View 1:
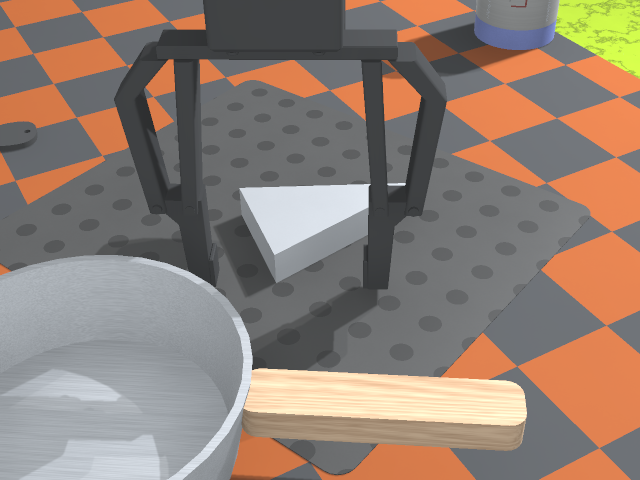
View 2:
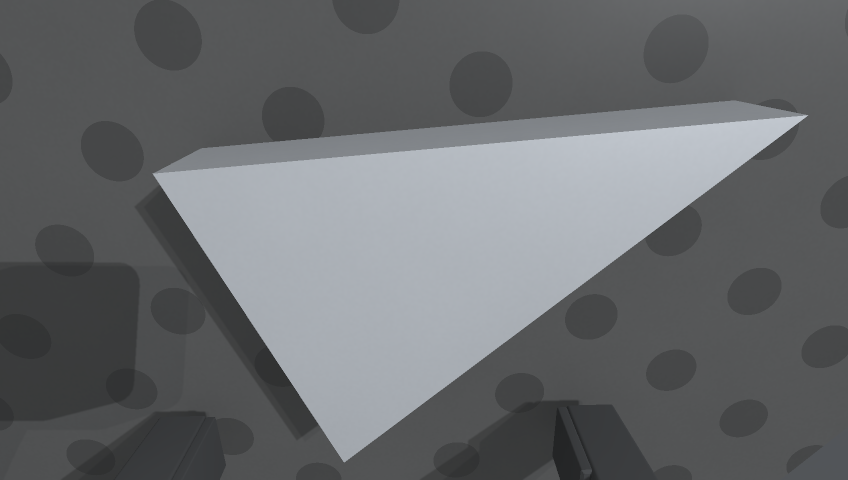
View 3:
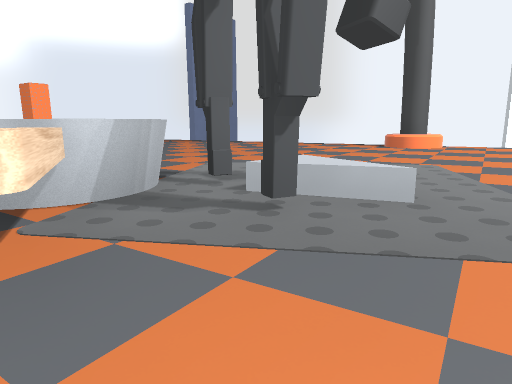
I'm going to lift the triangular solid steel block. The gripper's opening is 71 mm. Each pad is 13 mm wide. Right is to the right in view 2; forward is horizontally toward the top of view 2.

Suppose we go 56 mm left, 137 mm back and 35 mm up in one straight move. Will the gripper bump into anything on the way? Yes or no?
Yes
